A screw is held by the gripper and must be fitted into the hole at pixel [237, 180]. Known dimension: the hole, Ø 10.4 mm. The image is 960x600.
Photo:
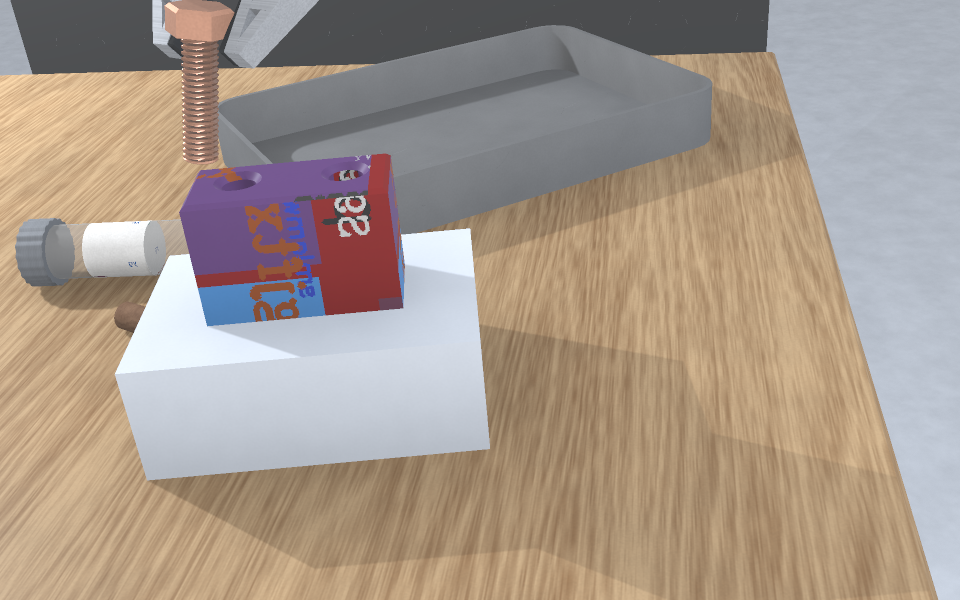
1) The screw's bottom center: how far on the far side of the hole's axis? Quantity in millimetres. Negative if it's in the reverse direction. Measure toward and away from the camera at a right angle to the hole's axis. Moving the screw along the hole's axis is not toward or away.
-7.9
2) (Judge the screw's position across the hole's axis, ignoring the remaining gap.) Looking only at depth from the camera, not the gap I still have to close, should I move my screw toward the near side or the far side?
Toward the far side.
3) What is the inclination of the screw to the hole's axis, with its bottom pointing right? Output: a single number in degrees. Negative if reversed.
-11
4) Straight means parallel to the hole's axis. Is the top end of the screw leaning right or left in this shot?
Right.
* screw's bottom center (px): (200, 159)
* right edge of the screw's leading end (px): (218, 159)
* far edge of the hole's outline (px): (235, 174)
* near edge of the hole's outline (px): (239, 187)
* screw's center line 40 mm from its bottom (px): (199, 14)
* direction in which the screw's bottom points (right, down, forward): [-0.11, 0.89, 0.44]
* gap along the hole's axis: 11.5 mm
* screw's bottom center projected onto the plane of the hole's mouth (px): (209, 196)
